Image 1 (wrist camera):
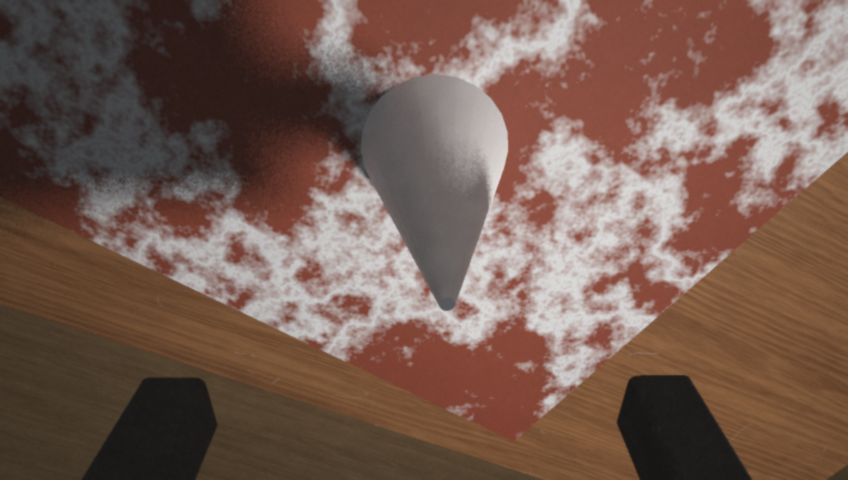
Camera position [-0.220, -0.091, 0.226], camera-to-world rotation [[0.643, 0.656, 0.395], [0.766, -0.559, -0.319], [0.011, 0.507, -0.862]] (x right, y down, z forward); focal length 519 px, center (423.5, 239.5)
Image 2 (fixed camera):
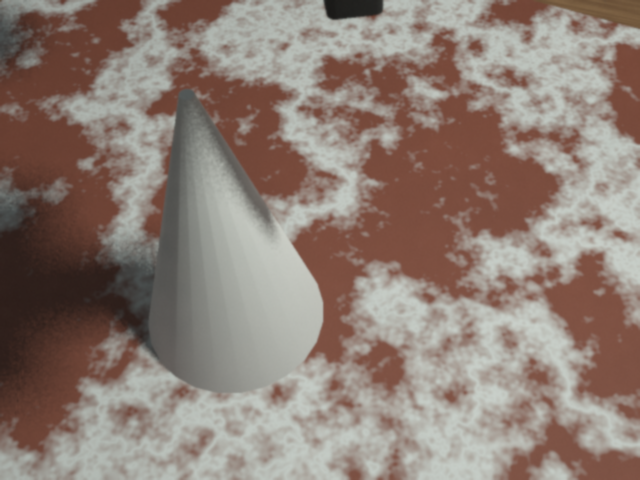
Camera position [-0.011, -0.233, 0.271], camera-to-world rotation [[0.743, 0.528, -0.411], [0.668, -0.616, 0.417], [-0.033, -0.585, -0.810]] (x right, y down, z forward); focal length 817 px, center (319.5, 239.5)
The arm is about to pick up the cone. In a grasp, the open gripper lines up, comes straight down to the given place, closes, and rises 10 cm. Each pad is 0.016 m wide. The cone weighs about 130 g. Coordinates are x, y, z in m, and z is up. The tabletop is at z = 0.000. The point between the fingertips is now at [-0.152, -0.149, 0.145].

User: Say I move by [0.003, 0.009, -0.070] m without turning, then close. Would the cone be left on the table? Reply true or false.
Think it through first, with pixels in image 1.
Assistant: Open fingertips: [309, 232] and [579, 232]
Their height above the table: 0.075 m
Way in: clear.
The fingers overlap it by 0.041 m from their tips.
Width at the pads: 0.026 m
Once gripped, the pads press on it about 15° from head-on.
Weight: about 130 g
Center of mass: [436, 176], 0.001 m horizontally from the middle of where it's gripped
The pads can hold that.
Answer: false
